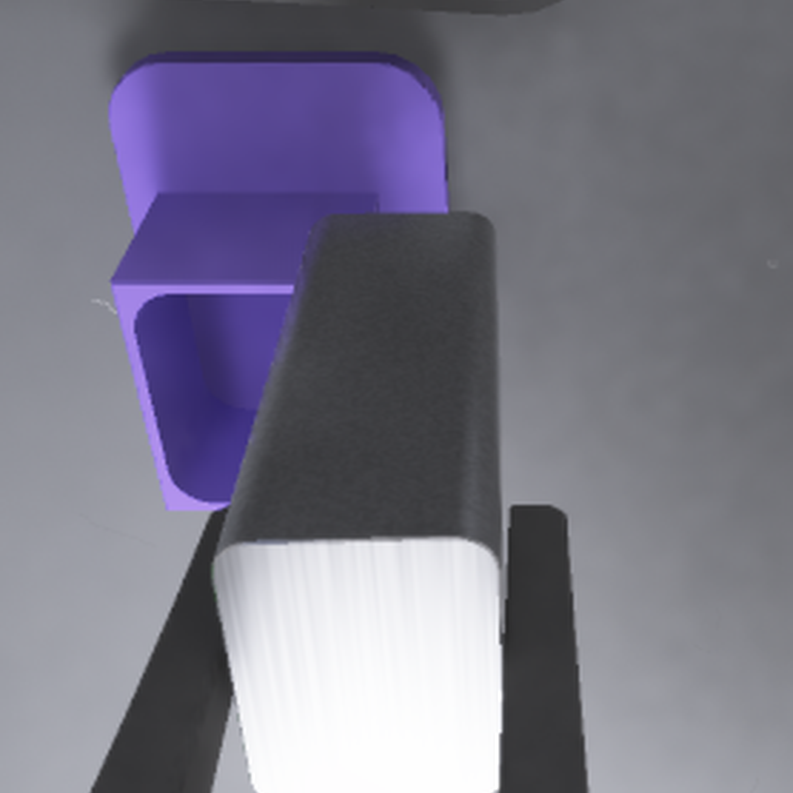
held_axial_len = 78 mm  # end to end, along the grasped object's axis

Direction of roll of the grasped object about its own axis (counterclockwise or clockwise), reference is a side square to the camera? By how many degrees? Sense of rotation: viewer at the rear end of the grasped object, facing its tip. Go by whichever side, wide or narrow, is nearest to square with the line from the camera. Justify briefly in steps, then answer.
Across its tip, its midline runs from (319, 324) to (499, 321)
Square to the camera, that would run from (318, 311) to (498, 333)
So it's rolled about 9° counterclockwise
Answer: 9° counterclockwise
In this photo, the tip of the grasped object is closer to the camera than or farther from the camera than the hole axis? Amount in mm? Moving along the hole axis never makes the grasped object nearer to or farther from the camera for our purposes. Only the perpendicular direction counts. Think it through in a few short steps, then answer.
Tip at (409, 322), hole at (254, 405)
Gap along the axis ≈ 3.1 mm
Pushed straight in, it lands at (410, 312)
Its miss has a component of 127.3 px closer to the camera
Scale that way ≈ 5.0 px/mm
Offset = 127.3 / 5.0 = 25.5 mm
Answer: 25.5 mm closer
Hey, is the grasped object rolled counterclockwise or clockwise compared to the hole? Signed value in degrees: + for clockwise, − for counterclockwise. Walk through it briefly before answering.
Across its tip, its midline runs from (319, 324) to (499, 321)
Matched to the hole, that would run from (319, 324) to (499, 321)
So it's rolled about 0°
Answer: 0
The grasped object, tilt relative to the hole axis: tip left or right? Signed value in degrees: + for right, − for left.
-1
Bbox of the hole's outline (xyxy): [125, 293, 369, 503]
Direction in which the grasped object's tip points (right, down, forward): [-0.04, -0.54, 0.84]
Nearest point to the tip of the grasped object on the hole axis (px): (251, 416)
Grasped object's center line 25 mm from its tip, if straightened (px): (393, 420)
